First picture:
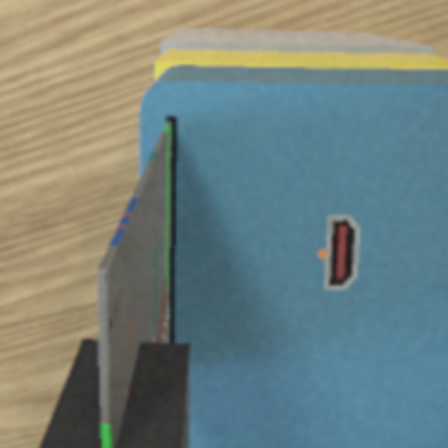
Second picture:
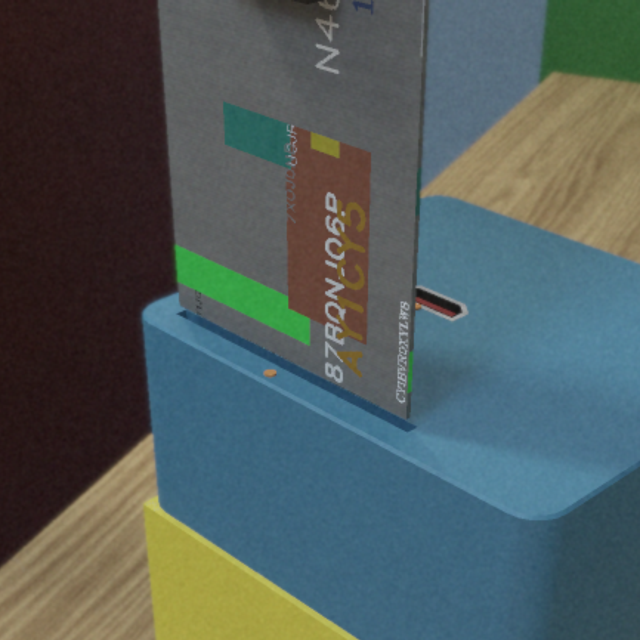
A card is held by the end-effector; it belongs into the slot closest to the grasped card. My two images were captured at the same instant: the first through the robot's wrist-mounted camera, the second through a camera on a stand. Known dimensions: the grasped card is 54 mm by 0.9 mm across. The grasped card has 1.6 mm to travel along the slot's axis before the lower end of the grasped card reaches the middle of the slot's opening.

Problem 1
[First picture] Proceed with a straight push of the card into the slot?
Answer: Yes. It's lined up and straight, so guide it straight in.
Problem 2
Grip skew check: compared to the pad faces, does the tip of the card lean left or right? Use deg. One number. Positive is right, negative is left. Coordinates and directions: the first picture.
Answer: 0
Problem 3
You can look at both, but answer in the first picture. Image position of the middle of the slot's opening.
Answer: (169, 251)
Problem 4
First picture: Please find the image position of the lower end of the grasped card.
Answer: (167, 253)
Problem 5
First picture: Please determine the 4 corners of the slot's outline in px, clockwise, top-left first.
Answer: (165, 116), (177, 116), (174, 372), (163, 371)
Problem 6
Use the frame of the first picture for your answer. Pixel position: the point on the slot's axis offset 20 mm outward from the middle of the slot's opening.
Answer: (162, 285)
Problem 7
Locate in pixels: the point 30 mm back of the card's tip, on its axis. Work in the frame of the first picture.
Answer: (155, 310)
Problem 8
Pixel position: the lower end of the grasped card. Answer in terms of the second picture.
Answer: (286, 358)
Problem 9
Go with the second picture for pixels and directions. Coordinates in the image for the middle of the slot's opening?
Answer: (288, 366)
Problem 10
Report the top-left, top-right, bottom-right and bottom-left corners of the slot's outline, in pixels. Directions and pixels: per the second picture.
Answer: (176, 313), (186, 309), (417, 426), (407, 432)
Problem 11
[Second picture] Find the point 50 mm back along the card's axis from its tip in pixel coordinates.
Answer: (280, 42)
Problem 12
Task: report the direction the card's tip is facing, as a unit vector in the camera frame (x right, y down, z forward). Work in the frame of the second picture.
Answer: [0.01, 0.81, 0.59]
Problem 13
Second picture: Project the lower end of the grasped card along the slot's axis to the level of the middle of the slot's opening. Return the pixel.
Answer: (286, 366)
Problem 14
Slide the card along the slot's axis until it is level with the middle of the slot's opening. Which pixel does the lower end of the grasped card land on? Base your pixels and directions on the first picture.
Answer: (168, 250)
